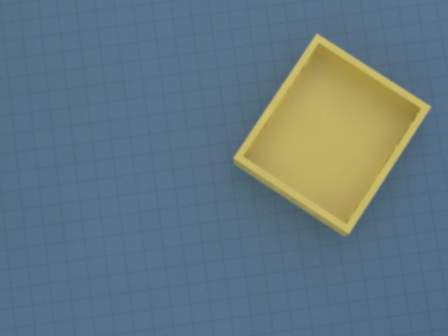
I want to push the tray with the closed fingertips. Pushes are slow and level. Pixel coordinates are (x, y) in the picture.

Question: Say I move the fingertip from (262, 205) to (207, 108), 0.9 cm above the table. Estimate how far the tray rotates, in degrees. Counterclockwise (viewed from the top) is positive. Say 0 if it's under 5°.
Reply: -18
